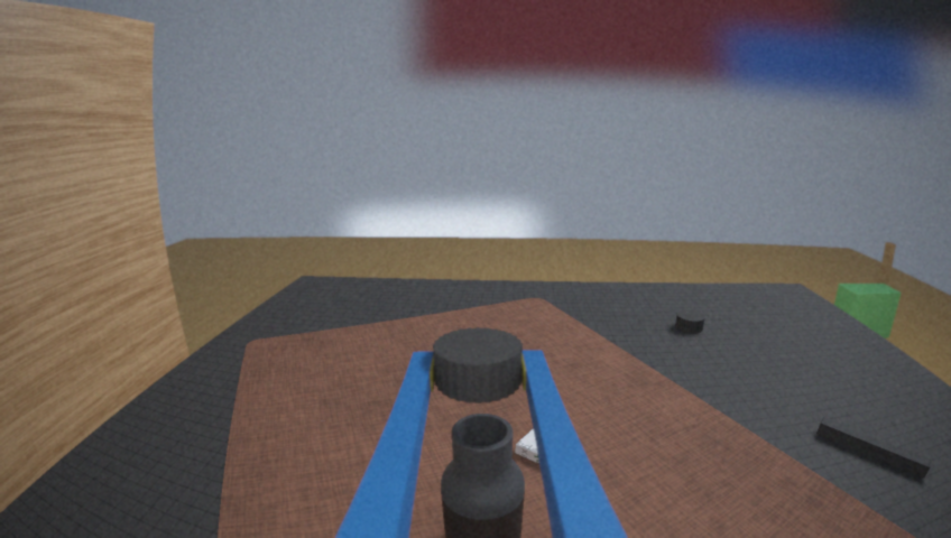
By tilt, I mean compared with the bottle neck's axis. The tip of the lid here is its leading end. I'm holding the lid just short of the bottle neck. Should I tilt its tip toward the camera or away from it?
Away from the camera.

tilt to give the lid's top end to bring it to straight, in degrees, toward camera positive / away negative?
+2°

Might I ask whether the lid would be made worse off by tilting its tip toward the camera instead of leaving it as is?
Yes

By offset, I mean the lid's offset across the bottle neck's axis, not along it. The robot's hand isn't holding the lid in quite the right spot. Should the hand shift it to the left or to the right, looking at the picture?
It should shift it to the right.
